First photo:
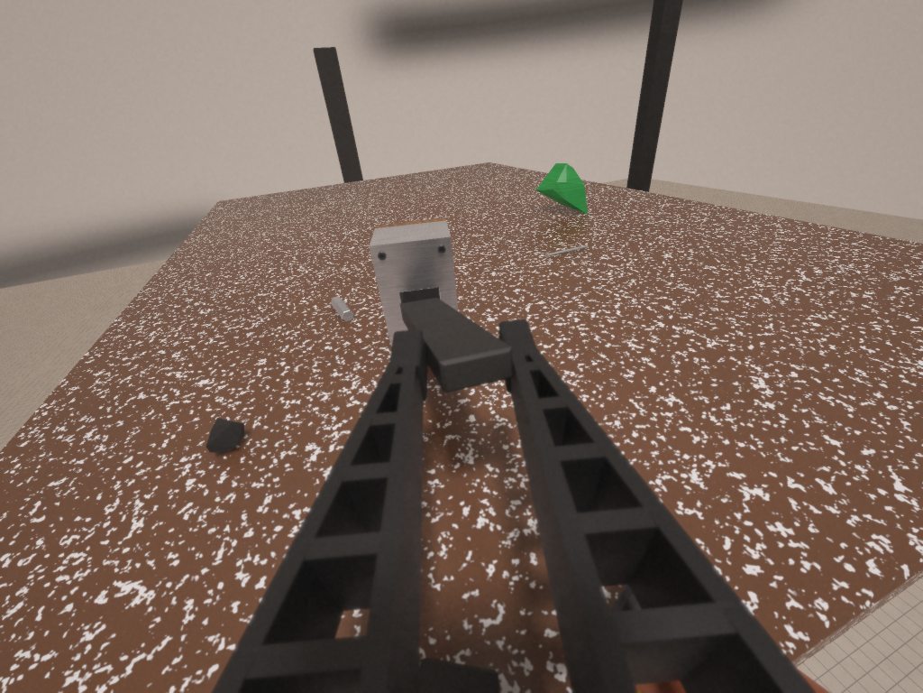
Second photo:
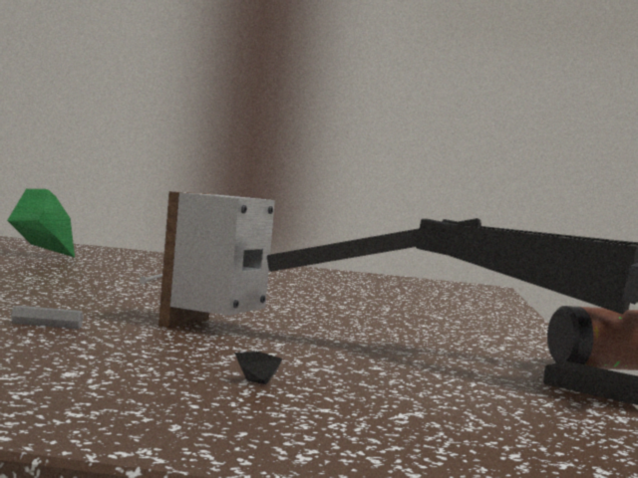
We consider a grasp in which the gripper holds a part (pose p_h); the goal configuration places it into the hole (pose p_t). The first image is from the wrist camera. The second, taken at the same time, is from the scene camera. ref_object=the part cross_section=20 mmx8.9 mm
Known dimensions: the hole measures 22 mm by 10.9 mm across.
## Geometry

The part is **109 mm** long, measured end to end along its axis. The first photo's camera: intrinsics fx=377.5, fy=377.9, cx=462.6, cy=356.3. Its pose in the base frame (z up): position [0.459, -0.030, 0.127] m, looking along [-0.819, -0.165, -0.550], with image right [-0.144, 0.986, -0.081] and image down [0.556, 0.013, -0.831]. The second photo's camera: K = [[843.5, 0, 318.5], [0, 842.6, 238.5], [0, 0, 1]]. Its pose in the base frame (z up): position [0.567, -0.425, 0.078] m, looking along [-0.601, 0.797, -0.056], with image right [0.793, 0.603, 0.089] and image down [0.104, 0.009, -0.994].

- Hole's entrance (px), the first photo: (420, 299)
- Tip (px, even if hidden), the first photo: (419, 308)
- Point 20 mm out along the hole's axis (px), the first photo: (421, 315)
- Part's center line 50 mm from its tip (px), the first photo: (437, 327)
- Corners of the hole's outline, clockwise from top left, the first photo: (399, 292), (438, 287), (441, 305), (402, 310)
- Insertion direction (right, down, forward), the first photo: [-0.11, -0.54, 0.83]
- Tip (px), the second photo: (272, 262)
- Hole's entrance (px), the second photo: (252, 260)
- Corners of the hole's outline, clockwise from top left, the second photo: (244, 250), (263, 249), (261, 269), (242, 271)
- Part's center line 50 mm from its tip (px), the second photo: (365, 246)
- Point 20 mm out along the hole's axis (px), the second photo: (287, 264)
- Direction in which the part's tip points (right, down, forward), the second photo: [-0.96, 0.17, 0.22]
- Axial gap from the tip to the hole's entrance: 11.8 mm
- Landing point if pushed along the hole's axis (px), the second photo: (252, 260)
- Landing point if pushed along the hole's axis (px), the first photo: (419, 299)
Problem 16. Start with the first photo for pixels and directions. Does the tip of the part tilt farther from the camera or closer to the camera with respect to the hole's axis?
Farther
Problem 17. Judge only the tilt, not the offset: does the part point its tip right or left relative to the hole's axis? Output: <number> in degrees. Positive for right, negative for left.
-8
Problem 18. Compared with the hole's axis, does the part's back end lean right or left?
Right
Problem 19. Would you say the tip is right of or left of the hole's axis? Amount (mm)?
Left, 0.6 mm
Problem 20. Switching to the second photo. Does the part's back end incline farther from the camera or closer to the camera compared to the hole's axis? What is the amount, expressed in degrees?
Farther, 9°
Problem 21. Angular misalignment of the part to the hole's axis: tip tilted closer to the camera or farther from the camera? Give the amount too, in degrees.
Closer, 9°
